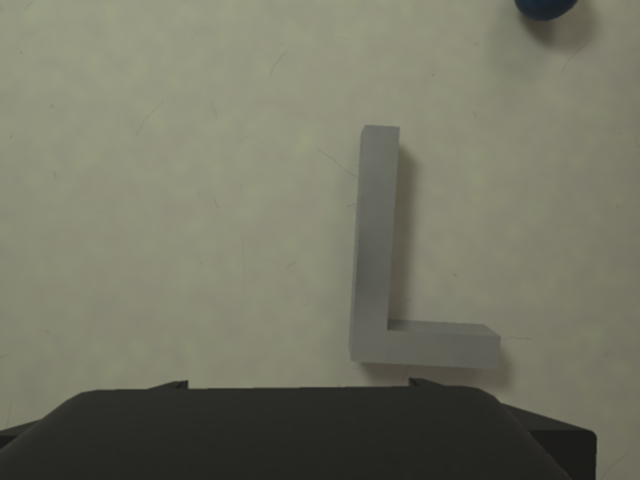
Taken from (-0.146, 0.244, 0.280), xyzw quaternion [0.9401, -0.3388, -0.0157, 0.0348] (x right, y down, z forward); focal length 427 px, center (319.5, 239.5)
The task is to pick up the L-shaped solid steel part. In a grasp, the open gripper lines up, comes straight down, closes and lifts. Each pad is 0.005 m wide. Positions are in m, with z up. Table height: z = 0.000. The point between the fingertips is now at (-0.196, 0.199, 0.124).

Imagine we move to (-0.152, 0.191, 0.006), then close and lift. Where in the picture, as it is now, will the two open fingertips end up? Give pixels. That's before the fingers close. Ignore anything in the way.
(303, 277) and (431, 276)

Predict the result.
It's held firmly, and lifts cleanly.

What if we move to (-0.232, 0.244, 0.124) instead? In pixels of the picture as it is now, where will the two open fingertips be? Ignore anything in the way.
(37, 354) and (257, 352)

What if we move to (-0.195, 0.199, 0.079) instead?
(219, 345) and (391, 343)
